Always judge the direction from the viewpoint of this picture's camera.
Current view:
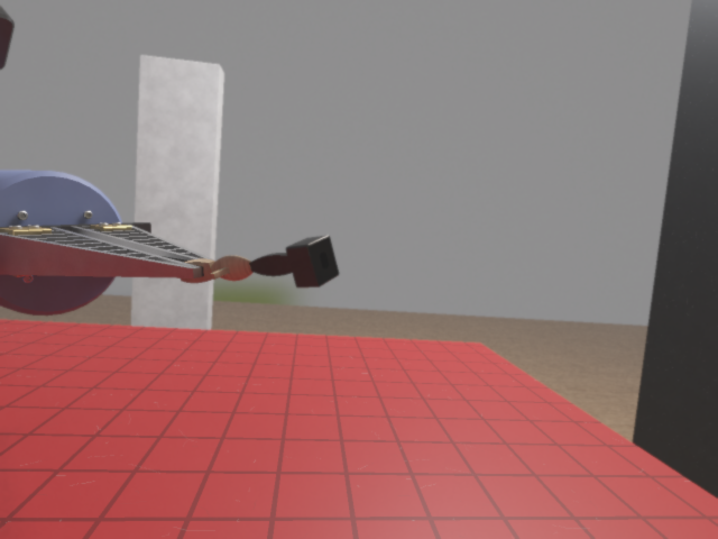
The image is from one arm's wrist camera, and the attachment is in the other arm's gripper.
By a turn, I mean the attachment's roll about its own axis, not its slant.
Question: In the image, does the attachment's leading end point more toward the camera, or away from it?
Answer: toward
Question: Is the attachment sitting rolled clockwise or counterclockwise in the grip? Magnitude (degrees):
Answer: counterclockwise, 12 deg
